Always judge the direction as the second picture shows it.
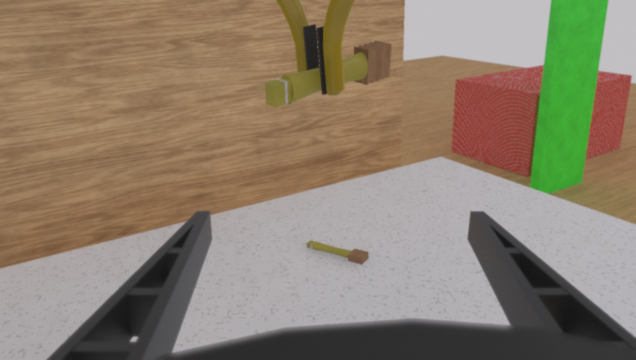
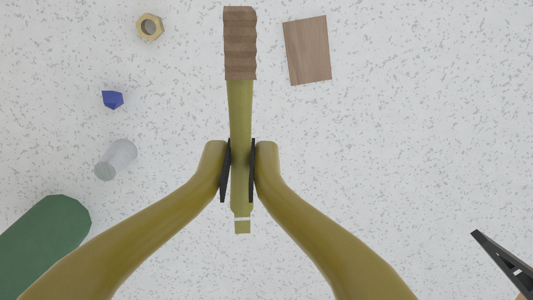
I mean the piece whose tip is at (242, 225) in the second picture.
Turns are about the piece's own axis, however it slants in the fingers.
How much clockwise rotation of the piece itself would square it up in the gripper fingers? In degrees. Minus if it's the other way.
6

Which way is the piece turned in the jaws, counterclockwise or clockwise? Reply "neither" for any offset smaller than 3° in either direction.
Counterclockwise
